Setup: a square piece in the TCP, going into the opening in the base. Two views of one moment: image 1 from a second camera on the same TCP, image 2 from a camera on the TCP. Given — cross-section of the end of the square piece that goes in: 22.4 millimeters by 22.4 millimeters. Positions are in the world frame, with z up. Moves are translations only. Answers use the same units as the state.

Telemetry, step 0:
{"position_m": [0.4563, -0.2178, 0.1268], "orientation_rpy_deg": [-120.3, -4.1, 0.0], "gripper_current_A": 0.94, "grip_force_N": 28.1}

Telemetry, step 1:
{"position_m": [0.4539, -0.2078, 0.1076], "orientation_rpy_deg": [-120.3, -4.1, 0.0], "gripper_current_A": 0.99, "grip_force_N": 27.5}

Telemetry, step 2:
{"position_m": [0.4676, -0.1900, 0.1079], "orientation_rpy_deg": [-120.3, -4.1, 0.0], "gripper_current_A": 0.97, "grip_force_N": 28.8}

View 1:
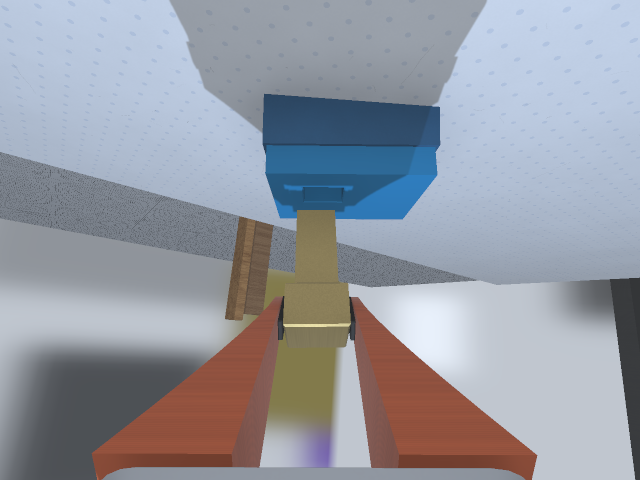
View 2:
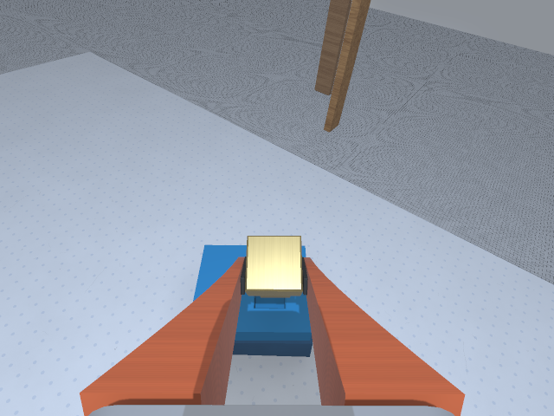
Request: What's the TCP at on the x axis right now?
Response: 0.4676 m
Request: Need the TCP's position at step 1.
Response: [0.4539, -0.2078, 0.1076]
